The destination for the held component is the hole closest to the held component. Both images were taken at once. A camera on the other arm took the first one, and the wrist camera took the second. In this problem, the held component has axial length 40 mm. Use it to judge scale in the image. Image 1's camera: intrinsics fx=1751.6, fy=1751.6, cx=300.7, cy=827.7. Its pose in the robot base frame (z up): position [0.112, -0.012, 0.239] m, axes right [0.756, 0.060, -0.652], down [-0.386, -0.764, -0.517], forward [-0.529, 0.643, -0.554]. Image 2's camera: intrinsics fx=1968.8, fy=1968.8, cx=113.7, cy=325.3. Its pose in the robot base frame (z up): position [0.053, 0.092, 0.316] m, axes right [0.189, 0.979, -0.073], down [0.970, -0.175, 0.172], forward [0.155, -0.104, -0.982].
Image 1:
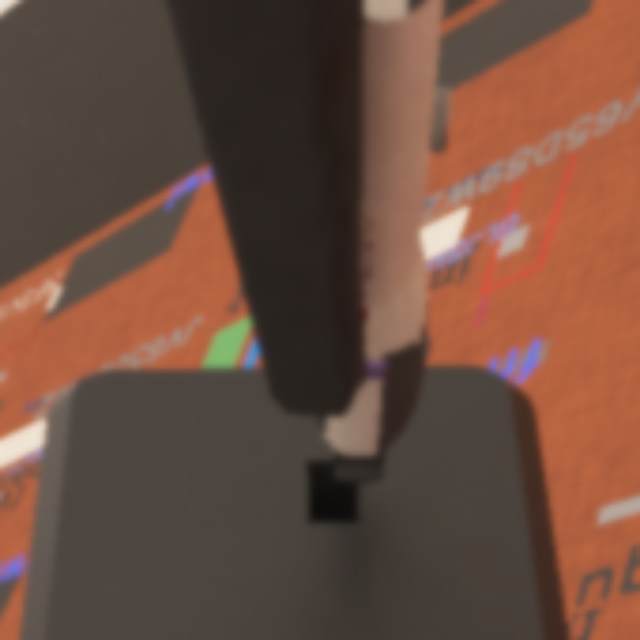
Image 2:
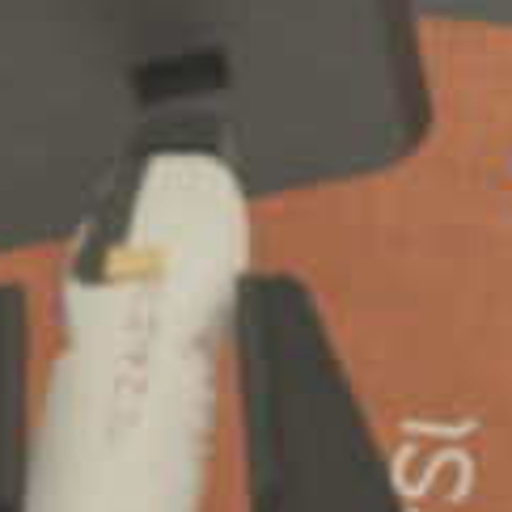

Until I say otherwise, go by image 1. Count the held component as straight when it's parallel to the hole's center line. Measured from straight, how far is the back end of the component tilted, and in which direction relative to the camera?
13.2°, toward the camera

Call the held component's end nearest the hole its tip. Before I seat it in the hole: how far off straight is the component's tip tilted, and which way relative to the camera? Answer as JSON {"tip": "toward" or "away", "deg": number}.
{"tip": "away", "deg": 13.2}

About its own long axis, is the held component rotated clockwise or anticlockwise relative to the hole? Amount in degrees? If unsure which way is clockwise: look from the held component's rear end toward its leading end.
Clockwise, 2.1 degrees

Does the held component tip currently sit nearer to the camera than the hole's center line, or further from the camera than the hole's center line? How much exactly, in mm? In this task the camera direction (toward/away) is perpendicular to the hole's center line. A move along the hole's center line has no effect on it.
Further, 0.2 mm

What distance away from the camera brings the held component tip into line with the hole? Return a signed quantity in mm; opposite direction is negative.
-0.2

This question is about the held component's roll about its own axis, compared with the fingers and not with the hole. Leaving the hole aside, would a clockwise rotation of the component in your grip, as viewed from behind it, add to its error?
No

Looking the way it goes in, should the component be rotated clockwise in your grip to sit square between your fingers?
Yes
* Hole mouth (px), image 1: [334, 490]
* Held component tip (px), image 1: [358, 458]
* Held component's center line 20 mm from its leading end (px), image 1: [369, 246]
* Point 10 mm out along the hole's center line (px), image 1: [335, 372]
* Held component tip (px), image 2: [189, 123]
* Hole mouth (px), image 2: [179, 78]
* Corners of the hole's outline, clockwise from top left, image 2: [126, 70], [220, 49], [232, 86], [139, 107]
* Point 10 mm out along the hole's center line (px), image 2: [189, 184]
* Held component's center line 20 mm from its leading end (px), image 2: [137, 362]
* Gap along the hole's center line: 2.8 mm
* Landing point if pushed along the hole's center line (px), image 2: [186, 95]
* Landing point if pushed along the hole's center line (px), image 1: [357, 489]

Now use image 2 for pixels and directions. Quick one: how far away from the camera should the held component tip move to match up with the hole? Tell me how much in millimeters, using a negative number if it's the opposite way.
-1.6

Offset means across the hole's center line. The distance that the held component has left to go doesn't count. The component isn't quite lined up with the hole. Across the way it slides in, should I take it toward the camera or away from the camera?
toward

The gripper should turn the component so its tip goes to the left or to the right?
So the tip goes to the left.

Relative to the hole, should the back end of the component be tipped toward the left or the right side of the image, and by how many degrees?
Toward the right side, 12.9 degrees
